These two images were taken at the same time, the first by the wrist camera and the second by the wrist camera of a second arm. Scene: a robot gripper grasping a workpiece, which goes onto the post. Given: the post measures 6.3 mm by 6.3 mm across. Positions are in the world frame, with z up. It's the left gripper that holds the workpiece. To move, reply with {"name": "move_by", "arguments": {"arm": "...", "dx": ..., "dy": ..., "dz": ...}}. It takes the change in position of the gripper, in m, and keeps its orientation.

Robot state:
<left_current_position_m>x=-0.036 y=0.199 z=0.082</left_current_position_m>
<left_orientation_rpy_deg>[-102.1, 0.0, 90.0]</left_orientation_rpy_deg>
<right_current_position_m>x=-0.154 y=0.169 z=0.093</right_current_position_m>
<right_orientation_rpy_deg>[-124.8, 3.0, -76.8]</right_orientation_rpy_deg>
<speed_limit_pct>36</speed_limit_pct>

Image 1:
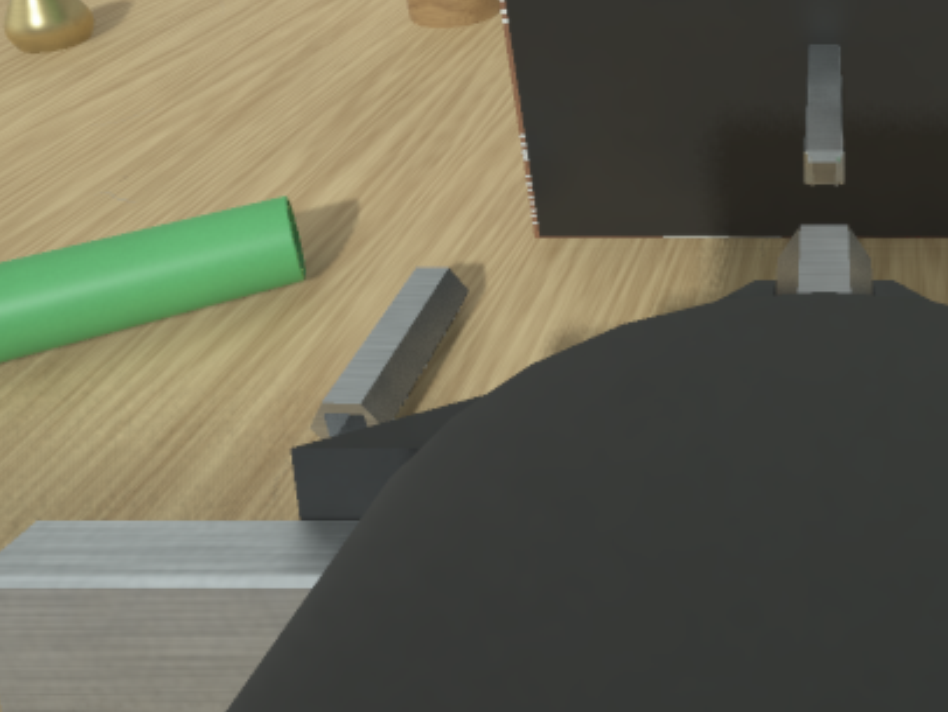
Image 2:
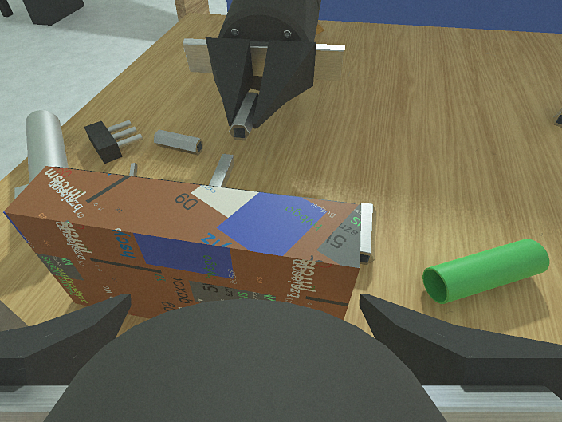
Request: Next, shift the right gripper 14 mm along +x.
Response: {"name": "move_by", "arguments": {"arm": "right", "dx": 0.014, "dy": 0.000, "dz": 0.000}}
